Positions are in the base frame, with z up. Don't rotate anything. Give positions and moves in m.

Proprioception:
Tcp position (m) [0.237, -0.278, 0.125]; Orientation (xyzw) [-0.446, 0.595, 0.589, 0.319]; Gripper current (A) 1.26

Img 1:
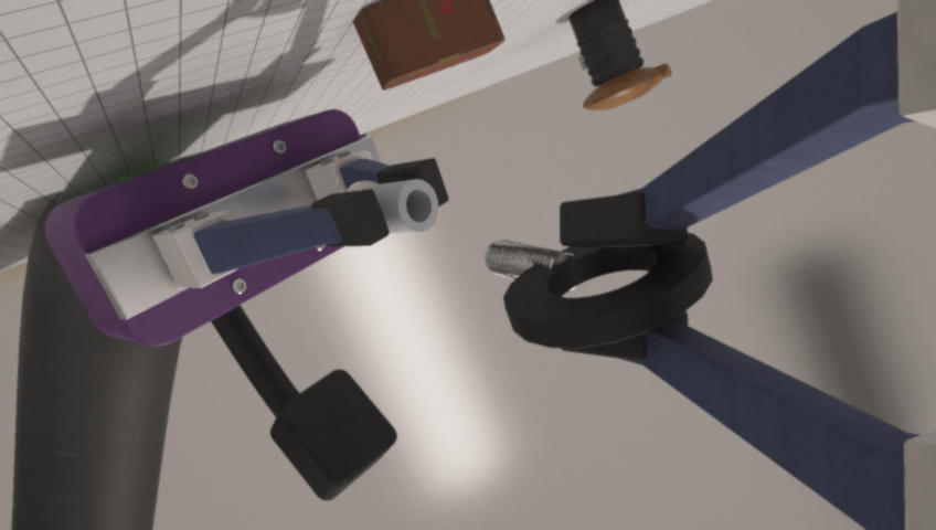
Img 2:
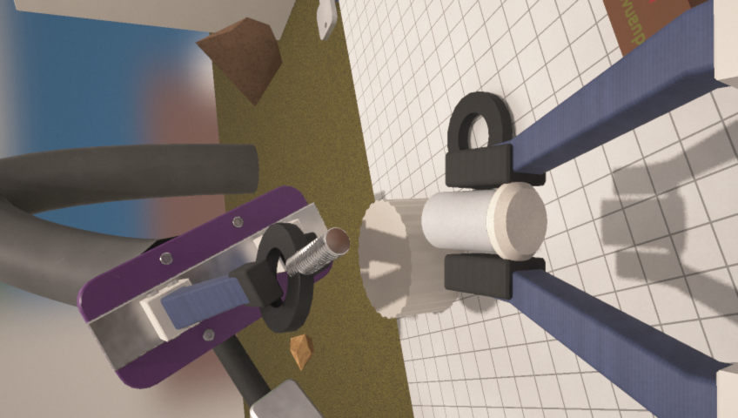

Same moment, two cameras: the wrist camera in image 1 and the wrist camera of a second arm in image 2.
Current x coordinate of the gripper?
0.237
